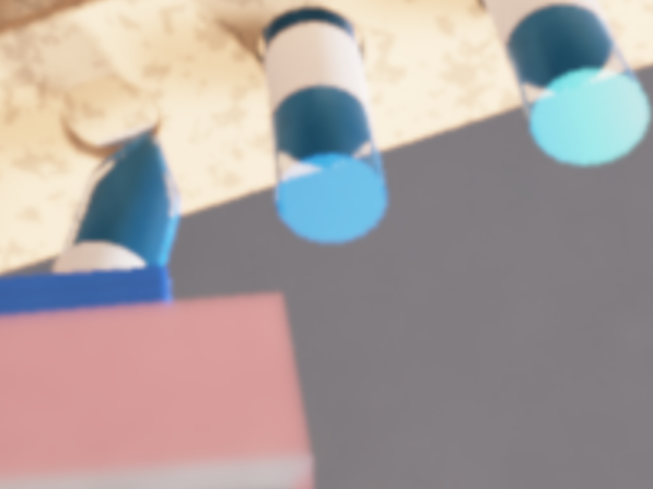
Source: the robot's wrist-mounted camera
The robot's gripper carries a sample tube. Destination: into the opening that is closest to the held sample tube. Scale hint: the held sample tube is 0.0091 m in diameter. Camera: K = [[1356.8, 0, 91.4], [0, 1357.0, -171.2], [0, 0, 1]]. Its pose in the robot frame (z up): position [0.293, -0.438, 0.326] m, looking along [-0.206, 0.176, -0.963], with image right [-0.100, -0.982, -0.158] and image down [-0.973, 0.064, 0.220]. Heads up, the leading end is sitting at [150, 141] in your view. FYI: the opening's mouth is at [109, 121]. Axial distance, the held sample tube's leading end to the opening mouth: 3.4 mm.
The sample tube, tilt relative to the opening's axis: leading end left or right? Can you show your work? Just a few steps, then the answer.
Leading end at [150, 141]
10 mm back along its center line: [129, 207]
If it were straight, that would be at [147, 207]
The difference has a component of 18.2 px left
At about 10.69 px/mm, that's 18.2 / 10.69 = 1.7 mm
Its rear end leans asin(1.7 / 10) = 10° that way, so its leading end points right
So: Right

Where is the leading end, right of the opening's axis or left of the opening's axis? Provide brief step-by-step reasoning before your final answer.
Leading end at [150, 141], opening at [109, 121]
Gap along the axis ≈ 3.4 mm
Pushed straight in, it lands at [151, 121]
Its miss has a component of 42.5 px right
Scale that way ≈ 9.75 px/mm
Offset = 42.5 / 9.75 = 4.4 mm
So: Right

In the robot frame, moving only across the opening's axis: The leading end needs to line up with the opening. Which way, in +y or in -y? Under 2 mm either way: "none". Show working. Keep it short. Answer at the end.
Move right ≈ -4.4 mm, along [-0.16, -0.98, -0.10]
Move away from the camera ≈ 0.5 mm, along [-0.97, 0.18, -0.19]
y: -4.4 × -0.98 + 0.5 × 0.18 = 4.4 mm
So: +y

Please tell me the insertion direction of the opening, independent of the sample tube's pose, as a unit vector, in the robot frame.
[0.20, 0.07, -0.98]

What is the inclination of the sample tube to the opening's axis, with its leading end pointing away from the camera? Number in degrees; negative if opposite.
-2

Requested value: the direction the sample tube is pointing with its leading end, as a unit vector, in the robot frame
[0.20, -0.11, -0.97]

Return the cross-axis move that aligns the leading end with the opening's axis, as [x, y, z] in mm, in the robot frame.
[0.3, 4.4, 0.3]

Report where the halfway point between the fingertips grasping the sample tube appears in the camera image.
[91, 367]

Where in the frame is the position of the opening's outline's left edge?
[59, 117]

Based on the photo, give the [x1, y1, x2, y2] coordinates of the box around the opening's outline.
[59, 79, 159, 161]

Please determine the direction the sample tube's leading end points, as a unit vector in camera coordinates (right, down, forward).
[0.24, -0.42, 0.88]
